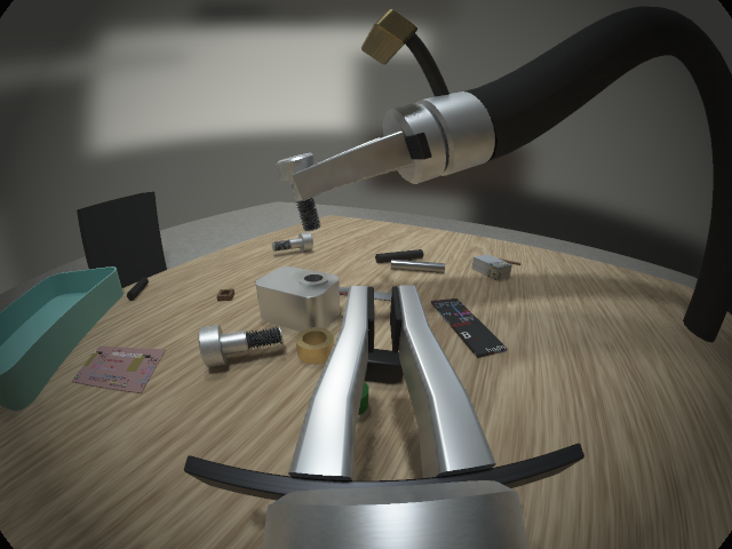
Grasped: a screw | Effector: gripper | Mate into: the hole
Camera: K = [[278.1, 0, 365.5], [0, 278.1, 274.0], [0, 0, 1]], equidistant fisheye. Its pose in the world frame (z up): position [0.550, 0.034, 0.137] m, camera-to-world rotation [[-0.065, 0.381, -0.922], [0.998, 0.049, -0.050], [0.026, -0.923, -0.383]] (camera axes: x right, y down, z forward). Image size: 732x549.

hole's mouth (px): (313, 277)
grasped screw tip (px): (312, 228)
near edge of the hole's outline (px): (313, 281)
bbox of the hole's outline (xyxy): [304, 274, 323, 281]
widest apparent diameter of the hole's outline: 19 px
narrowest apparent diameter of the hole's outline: 8 px
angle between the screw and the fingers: 82°
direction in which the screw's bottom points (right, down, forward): [0.17, 0.85, 0.50]
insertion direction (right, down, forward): [-0.03, 0.92, 0.38]
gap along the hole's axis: 45 mm
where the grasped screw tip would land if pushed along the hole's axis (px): (314, 277)

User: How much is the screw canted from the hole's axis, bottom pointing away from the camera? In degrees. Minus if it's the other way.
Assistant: 6

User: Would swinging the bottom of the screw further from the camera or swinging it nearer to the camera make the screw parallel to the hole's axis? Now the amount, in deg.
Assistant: 6° nearer

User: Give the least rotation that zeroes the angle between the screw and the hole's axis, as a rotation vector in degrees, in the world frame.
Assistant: [-11, -9, 0]

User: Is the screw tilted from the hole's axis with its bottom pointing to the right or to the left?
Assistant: right

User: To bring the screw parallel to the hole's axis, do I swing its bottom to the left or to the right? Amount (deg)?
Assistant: 13° left

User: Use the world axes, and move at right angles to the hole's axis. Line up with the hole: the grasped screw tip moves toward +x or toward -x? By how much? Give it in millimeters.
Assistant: Can't tell exactly from this view: probably between 2 mm -x and 8 mm +x. I'd look again from closer, or from another side.

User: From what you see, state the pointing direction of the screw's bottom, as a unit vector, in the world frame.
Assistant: [-0.15, 0.19, -0.97]

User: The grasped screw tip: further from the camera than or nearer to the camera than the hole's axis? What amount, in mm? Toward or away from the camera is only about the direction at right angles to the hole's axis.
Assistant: Can't tell exactly from this view: somewhere between 5 mm nearer and 6 mm further. A closer look or another angle would help.
